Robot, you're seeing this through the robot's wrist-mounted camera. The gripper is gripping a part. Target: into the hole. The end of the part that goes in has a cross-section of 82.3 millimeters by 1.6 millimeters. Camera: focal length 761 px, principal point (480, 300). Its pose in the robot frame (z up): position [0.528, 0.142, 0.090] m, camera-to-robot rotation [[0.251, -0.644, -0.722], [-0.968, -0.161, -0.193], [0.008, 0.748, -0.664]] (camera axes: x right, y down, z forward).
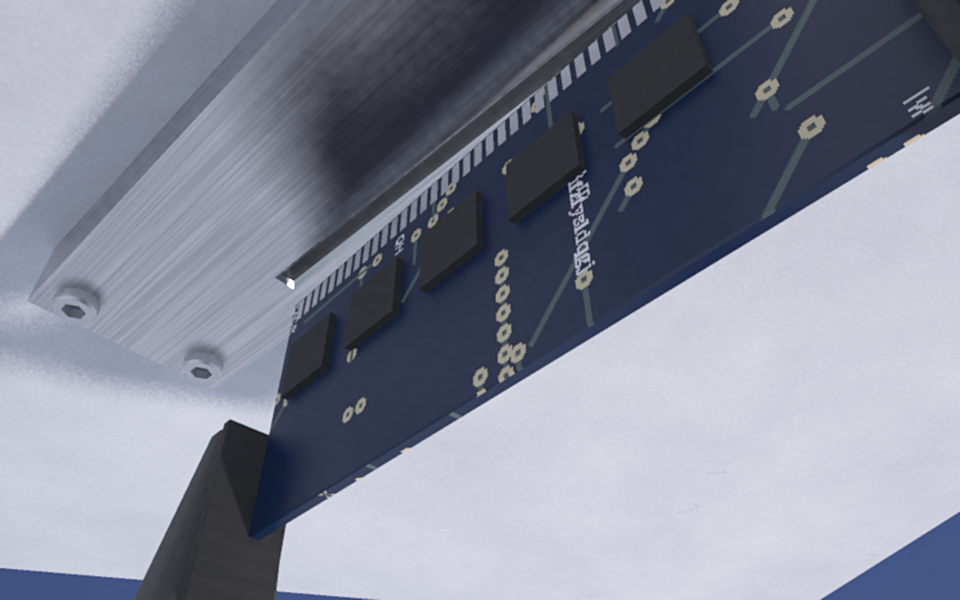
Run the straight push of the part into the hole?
Not yet. Twist the part 4° clockwise, as seen from its rear end. Then push it straight in.
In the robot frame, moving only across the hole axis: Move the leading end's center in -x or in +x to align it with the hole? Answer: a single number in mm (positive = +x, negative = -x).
-0.2
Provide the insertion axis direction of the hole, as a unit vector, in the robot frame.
[0.00, 0.00, -1.00]
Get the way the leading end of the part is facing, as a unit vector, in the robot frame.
[0.00, 0.00, -1.00]
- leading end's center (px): (489, 140)
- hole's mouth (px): (487, 122)
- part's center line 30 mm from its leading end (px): (494, 335)
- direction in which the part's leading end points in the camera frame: [-0.01, -0.75, 0.66]
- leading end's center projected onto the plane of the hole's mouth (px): (489, 121)
